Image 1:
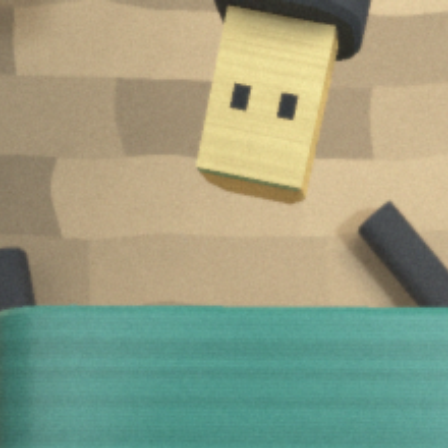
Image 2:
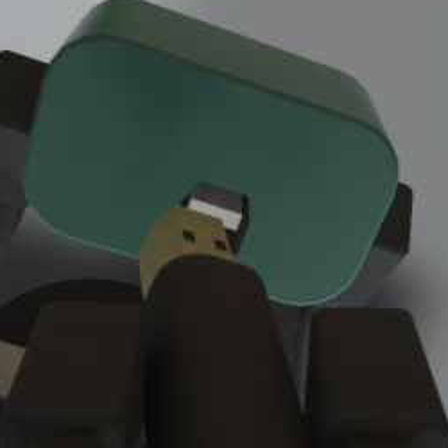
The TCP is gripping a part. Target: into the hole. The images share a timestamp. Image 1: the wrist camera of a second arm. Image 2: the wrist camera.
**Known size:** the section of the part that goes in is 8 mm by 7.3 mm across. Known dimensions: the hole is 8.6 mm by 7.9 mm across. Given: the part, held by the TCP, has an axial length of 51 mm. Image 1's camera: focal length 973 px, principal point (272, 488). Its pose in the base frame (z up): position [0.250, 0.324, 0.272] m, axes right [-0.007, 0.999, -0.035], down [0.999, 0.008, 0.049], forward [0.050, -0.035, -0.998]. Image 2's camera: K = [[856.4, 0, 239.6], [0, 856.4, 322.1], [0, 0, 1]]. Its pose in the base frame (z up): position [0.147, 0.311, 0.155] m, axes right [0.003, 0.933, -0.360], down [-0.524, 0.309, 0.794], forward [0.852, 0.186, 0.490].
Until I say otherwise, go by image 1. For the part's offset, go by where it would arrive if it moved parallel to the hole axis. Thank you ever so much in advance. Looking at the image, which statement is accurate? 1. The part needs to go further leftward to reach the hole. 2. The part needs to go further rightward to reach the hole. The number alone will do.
2
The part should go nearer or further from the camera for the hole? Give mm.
Nearer, 1.1 mm.
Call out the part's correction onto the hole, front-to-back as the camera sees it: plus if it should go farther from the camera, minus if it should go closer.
-1.1 mm
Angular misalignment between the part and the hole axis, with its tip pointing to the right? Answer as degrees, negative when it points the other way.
-12
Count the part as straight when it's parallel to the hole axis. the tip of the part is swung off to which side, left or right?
left
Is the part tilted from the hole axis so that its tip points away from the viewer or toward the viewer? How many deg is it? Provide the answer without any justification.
away, 6 degrees
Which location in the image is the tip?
(253, 190)
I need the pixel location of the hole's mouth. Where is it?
(298, 322)
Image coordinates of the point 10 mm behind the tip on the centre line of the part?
(281, 57)
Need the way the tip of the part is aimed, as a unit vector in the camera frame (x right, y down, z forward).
[-0.21, 0.97, 0.14]
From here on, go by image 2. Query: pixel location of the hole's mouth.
(214, 217)
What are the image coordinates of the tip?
(184, 237)
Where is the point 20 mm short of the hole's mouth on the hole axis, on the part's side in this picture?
(209, 298)
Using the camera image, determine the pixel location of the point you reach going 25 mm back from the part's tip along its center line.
(217, 400)
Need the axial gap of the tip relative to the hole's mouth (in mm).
10.3 mm
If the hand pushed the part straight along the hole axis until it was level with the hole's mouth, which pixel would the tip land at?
(189, 200)
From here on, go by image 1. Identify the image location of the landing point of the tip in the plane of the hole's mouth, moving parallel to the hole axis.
(252, 324)
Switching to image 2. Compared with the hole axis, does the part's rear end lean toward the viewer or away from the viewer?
away
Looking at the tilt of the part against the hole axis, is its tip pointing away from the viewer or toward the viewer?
toward
